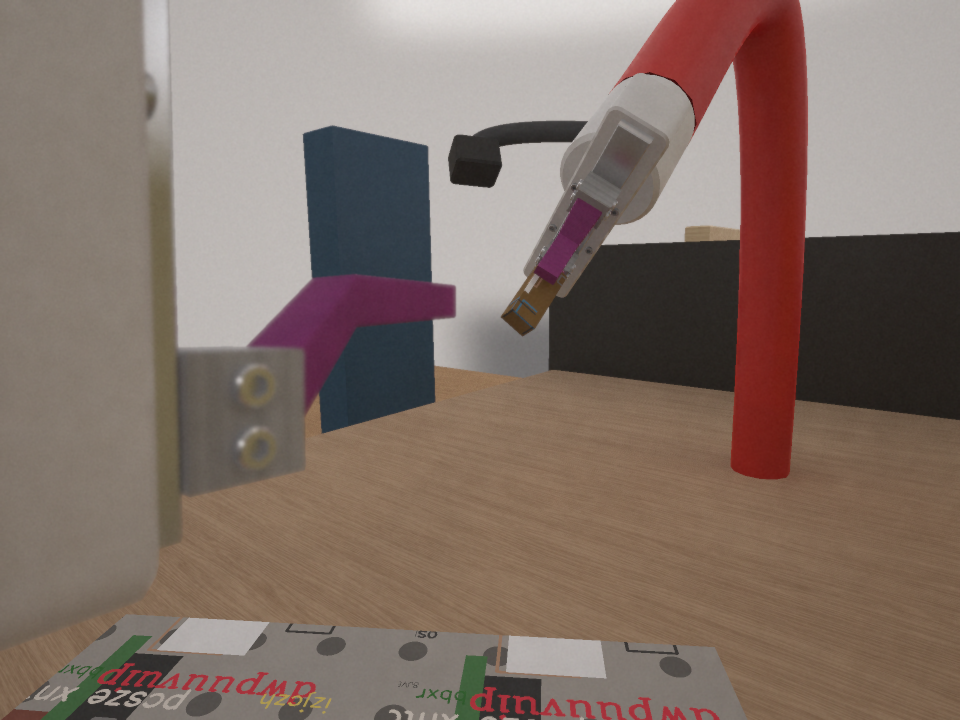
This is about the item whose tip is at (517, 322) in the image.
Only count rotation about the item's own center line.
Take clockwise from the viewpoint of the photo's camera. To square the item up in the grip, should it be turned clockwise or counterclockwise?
counterclockwise

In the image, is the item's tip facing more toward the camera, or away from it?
toward

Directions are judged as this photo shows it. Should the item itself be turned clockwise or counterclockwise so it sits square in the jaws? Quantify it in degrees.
16° counterclockwise

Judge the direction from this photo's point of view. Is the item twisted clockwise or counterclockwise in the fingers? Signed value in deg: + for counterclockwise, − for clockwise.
-16
